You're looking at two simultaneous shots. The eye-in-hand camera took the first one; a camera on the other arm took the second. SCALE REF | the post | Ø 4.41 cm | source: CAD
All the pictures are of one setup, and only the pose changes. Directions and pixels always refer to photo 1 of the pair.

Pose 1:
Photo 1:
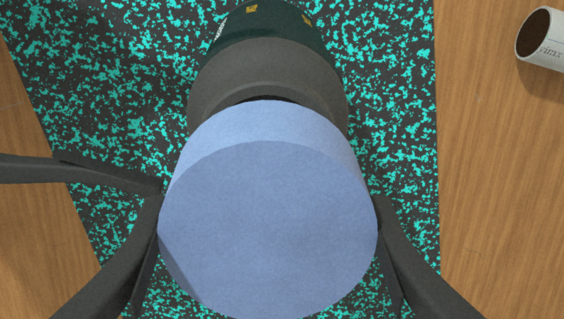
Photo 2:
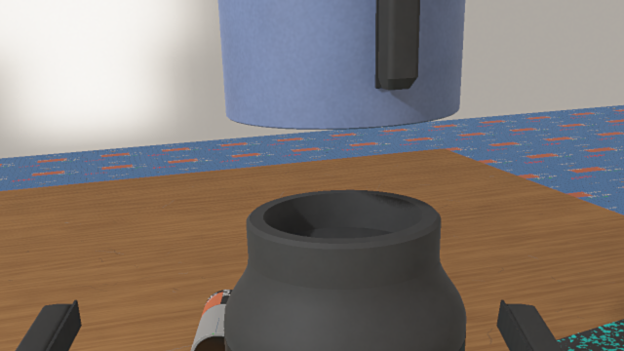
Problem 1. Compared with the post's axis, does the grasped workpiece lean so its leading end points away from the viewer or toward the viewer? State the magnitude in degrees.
0.0°
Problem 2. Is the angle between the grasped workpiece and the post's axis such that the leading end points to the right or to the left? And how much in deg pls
0.0°
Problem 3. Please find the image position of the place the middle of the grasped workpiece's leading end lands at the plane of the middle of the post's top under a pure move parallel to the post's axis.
(267, 150)
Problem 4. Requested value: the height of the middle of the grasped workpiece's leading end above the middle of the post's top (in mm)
23.0 mm

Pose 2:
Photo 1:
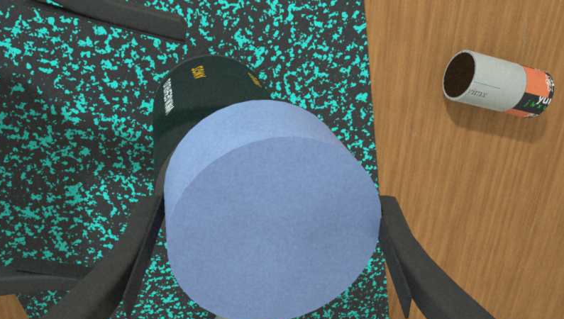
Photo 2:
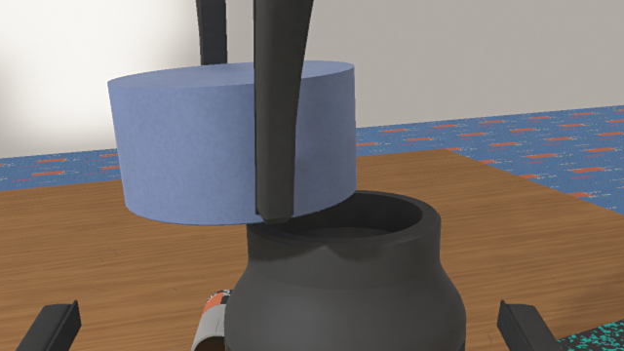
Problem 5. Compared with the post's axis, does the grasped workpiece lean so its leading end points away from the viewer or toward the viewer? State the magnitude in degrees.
away, 1.2°
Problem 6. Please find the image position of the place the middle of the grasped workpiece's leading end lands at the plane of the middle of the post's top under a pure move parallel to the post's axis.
(252, 174)
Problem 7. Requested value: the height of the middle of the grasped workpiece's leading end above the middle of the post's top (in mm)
7.6 mm

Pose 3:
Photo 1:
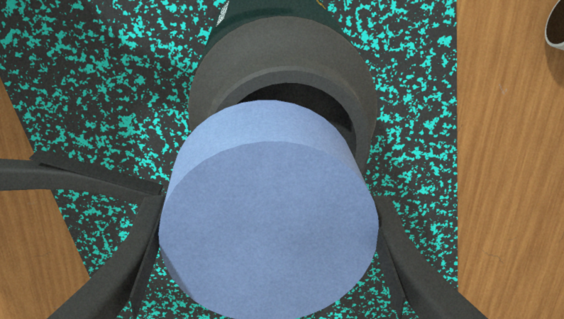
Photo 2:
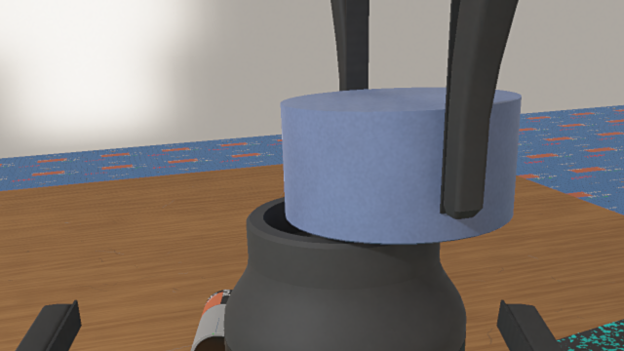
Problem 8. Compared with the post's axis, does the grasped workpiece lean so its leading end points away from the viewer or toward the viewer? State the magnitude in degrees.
toward, 0.3°
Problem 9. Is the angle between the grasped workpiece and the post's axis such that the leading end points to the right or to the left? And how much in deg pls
left, 1.6°
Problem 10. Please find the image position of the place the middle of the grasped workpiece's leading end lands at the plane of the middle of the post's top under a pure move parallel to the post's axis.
(264, 185)
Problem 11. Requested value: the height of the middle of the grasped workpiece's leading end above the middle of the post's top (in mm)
0.8 mm

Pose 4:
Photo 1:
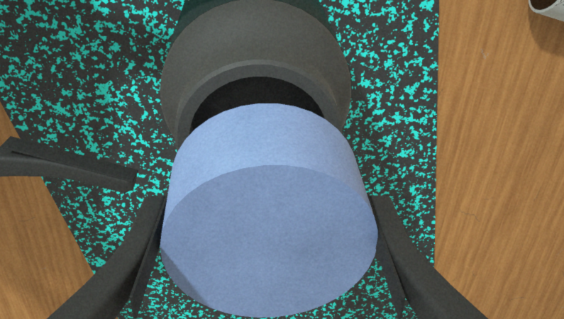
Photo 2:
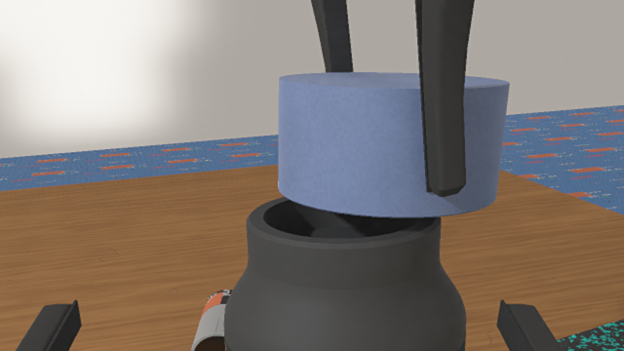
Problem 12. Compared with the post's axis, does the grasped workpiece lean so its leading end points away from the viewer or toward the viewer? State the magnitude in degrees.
toward, 3.1°
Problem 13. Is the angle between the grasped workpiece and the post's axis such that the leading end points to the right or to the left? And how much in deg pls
left, 0.4°
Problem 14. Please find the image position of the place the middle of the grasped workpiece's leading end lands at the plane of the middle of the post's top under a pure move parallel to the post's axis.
(264, 174)
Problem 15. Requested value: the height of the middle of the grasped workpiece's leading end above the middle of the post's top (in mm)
4.0 mm

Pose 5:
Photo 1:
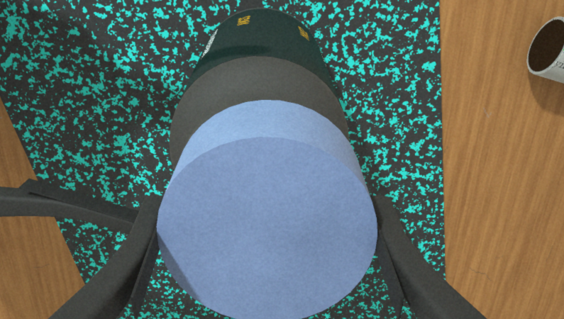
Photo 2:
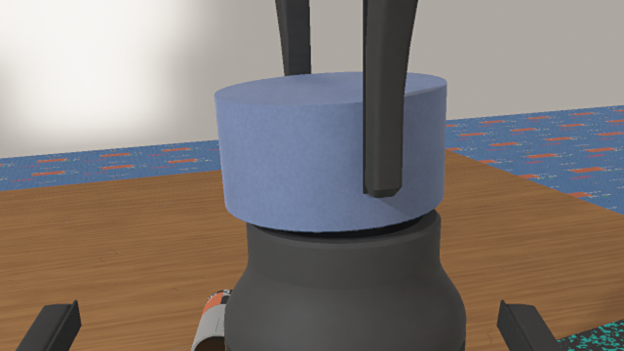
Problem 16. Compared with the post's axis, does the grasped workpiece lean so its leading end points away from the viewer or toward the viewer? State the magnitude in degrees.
away, 1.6°
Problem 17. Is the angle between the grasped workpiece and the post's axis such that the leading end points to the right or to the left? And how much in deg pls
right, 1.1°
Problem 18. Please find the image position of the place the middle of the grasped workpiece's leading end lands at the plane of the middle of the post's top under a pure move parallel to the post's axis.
(268, 181)
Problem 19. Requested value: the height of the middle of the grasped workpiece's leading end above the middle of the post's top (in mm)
3.4 mm

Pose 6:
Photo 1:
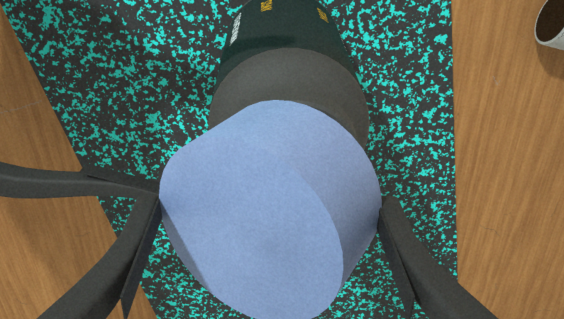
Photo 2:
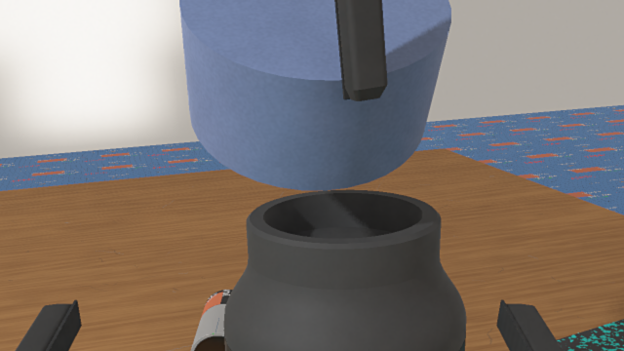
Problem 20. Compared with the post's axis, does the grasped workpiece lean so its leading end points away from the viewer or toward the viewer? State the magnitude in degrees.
away, 5.7°
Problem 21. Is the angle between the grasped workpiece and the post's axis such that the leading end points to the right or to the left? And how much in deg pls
right, 29.5°
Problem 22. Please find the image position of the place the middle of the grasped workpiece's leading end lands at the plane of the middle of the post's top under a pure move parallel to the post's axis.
(289, 144)
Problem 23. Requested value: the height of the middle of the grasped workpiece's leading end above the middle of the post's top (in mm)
23.8 mm
